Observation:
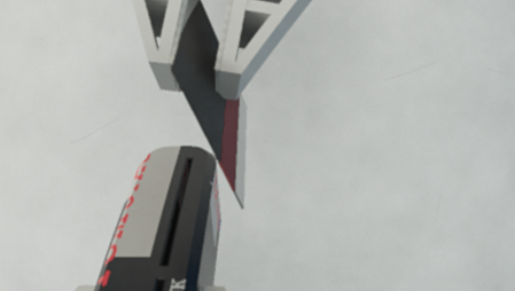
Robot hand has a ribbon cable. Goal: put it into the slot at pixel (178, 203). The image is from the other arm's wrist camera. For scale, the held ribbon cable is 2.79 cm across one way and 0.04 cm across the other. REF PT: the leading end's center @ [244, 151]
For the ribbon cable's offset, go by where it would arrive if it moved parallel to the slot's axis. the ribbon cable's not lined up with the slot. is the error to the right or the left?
to the right
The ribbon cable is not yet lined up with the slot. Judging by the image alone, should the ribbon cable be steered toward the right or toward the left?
Toward the left
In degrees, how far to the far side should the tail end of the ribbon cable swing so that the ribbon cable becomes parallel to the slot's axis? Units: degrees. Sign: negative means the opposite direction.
5.9
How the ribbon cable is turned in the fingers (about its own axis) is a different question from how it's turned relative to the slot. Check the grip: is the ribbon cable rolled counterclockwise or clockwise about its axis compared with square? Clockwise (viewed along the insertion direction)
Counterclockwise
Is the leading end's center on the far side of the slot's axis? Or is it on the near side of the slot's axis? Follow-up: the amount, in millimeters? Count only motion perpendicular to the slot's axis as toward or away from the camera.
Far side, 8.2 mm
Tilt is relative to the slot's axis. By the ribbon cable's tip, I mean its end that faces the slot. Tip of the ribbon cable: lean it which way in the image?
Left
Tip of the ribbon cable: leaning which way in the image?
Right
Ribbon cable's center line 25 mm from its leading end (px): [188, 29]
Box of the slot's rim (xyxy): [161, 158, 191, 263]
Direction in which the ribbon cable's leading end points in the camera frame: [0.29, 0.57, 0.77]
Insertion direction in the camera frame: [0.00, 0.70, 0.71]
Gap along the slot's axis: 3.9 mm
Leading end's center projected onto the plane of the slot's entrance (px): [245, 169]
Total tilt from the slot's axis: 19.0°
